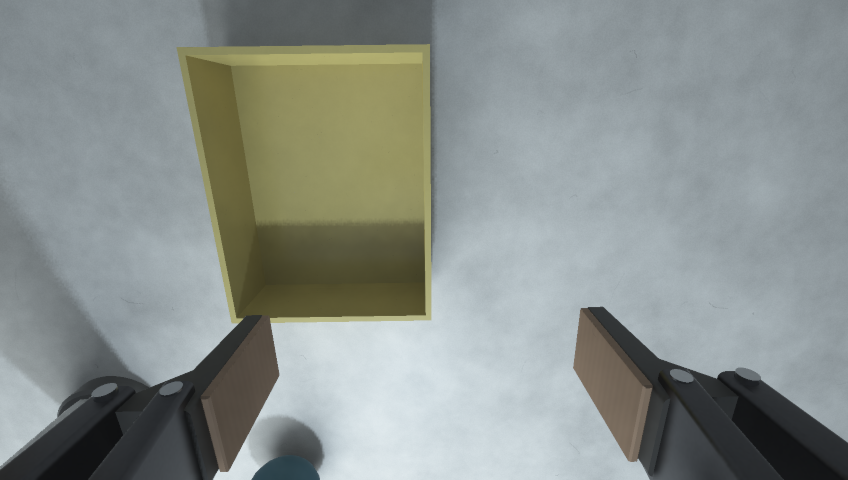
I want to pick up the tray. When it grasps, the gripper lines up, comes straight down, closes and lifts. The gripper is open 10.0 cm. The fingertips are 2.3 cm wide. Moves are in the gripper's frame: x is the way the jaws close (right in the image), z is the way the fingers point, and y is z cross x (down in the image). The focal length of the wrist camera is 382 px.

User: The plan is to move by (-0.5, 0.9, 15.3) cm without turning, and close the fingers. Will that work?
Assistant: Yes
